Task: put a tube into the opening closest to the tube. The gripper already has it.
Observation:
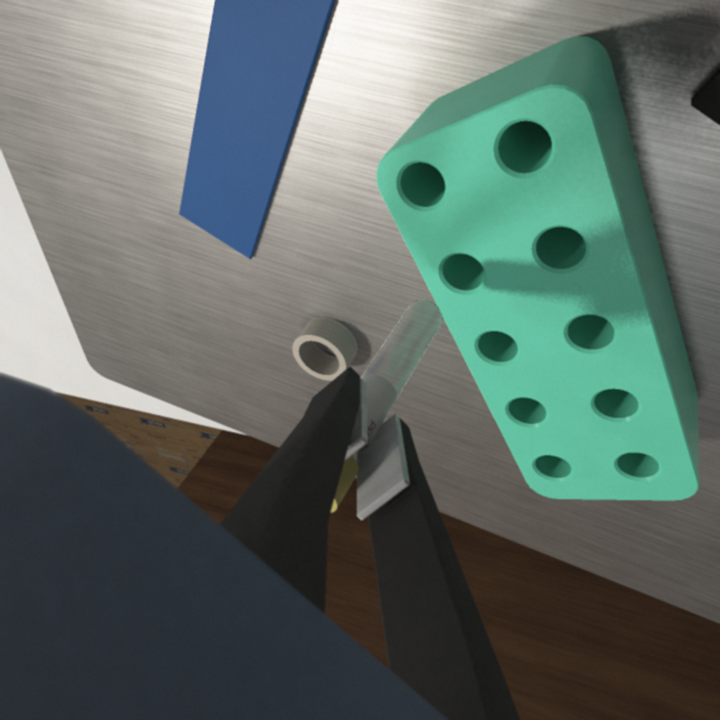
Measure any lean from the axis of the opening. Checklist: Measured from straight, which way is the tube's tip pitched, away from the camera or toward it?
The tip is pitched 3° toward the camera.

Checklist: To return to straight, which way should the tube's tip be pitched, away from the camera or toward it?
The tip should be pitched 3° away from the camera.

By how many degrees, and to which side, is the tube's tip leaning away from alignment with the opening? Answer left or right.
3 degrees, right

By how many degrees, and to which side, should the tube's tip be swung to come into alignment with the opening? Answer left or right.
3 degrees, left

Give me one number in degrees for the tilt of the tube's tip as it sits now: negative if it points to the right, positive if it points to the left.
-3°

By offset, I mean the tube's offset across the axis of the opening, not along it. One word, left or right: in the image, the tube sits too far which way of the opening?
left

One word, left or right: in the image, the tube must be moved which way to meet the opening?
right

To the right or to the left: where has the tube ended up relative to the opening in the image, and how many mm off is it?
To the left, 4.8 mm

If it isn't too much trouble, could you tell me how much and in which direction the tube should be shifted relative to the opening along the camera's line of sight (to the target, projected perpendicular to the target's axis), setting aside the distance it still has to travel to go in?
2.2 mm toward the camera

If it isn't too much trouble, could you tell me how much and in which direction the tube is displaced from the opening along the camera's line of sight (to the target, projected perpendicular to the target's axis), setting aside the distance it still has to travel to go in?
2.2 mm away from the camera

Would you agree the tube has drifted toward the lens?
No
